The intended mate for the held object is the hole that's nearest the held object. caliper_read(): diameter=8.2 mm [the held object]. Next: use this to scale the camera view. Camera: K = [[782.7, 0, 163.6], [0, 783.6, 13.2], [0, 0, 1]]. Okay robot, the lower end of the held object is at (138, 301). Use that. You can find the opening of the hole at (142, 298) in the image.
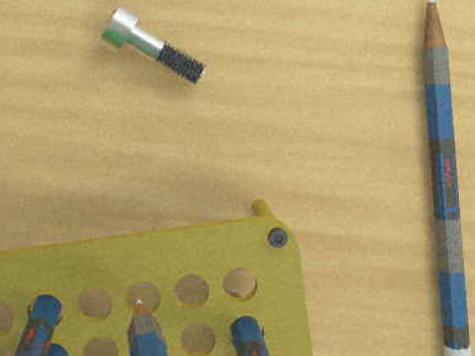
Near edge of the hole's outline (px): (143, 280)
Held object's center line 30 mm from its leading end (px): (147, 348)
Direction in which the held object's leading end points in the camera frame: [-0.10, 0.01, 1.00]
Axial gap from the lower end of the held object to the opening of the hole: 8.8 mm
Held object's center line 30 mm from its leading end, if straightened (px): (137, 349)
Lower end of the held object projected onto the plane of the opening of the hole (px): (139, 289)
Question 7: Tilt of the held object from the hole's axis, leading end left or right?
Left
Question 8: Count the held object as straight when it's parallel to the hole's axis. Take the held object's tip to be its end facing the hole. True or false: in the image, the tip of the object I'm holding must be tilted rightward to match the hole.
True
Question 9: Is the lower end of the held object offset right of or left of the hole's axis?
Left
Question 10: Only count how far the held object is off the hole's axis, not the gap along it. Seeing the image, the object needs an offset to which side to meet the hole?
The right
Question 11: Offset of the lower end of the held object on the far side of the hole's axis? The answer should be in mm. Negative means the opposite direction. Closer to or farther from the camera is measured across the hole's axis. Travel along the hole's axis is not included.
-2.5
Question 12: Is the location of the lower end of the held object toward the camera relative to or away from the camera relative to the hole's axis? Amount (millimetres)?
Toward, 2.5 mm
